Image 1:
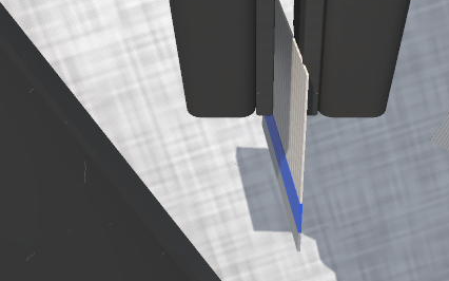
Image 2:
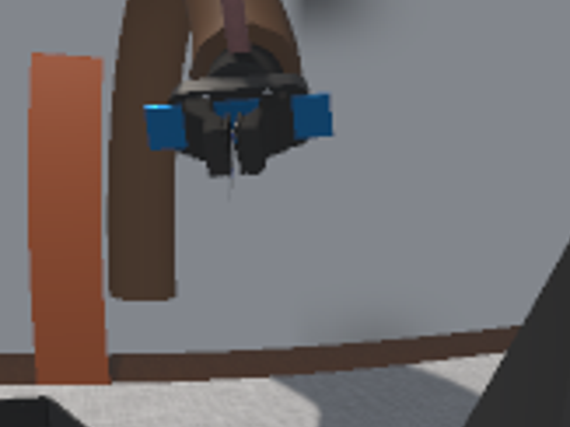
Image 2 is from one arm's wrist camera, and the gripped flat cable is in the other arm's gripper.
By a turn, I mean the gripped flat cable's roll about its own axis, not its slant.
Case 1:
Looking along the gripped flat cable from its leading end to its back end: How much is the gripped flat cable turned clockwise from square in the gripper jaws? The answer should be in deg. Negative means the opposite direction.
+10
